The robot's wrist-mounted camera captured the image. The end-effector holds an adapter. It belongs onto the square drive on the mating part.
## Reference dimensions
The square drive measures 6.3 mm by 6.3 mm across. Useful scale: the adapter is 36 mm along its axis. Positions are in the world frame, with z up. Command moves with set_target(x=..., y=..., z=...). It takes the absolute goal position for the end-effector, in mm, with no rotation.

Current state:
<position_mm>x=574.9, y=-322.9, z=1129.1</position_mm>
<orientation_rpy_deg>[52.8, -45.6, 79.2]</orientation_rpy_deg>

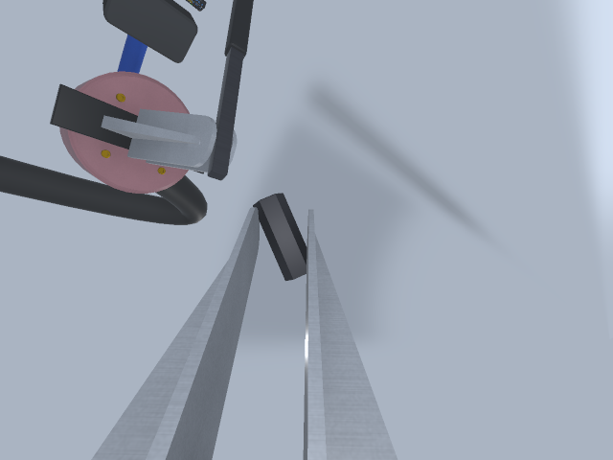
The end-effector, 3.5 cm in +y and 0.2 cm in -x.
set_target(x=572.9, y=-287.9, z=1129.1)
